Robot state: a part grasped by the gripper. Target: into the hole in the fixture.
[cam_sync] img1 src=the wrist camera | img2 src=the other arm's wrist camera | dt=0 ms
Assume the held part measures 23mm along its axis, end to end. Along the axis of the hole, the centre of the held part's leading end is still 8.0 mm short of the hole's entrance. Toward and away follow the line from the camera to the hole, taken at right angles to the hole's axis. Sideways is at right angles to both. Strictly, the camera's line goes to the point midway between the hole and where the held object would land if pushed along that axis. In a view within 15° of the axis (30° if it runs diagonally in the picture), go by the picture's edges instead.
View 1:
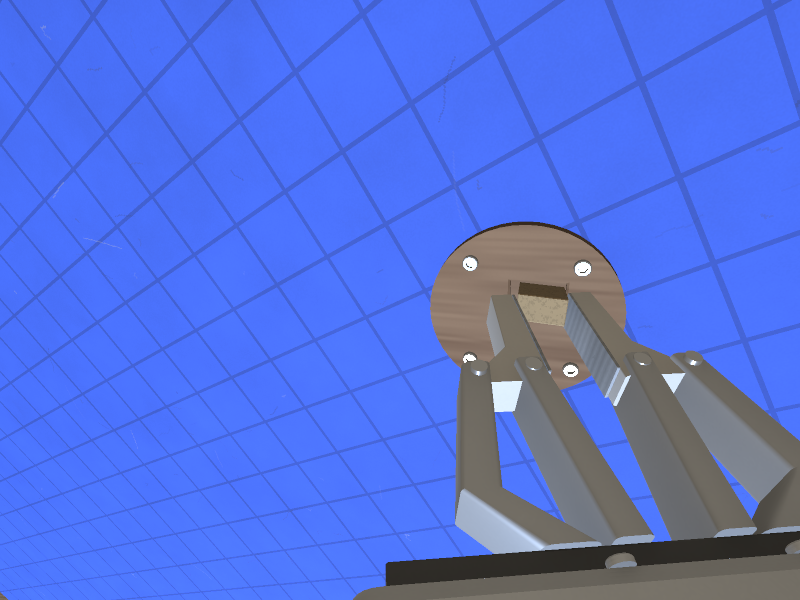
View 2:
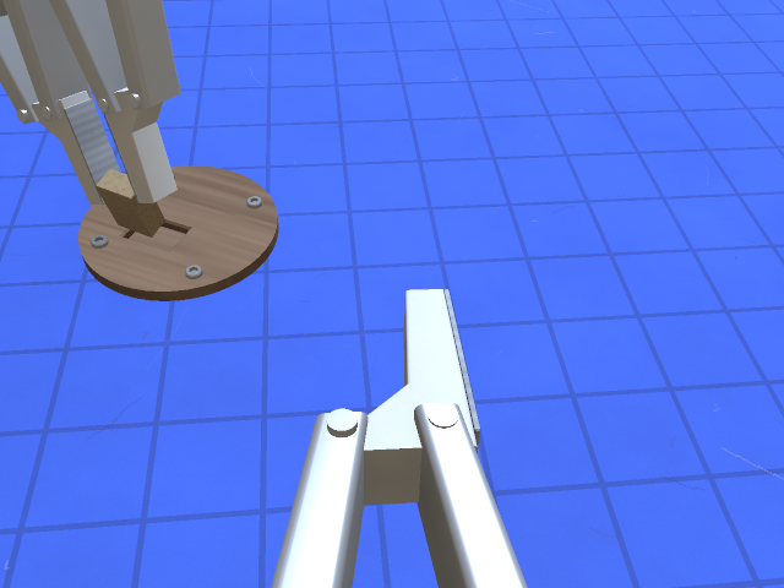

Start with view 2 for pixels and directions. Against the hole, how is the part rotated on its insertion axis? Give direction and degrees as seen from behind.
Clockwise 4°
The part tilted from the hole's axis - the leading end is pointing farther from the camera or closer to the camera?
Farther
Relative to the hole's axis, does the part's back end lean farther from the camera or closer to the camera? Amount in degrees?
Closer, 9 deg
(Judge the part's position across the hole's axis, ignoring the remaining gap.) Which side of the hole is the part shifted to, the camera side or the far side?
The camera side, 3.0 mm.
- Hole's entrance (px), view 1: (536, 299)
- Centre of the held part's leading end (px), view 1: (540, 296)
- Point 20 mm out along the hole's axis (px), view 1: (535, 322)
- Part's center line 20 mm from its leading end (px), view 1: (540, 308)
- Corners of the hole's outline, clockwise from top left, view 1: (510, 281), (567, 284), (563, 317), (508, 313)
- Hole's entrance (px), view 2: (155, 231)
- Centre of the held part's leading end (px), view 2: (142, 223)
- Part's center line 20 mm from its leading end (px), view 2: (123, 188)
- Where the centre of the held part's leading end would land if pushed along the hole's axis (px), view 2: (146, 238)
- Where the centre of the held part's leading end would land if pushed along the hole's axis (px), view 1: (540, 287)
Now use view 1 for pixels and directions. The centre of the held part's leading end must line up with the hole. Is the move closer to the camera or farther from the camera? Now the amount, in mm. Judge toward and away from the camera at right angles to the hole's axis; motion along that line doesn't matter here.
Farther, 5.0 mm
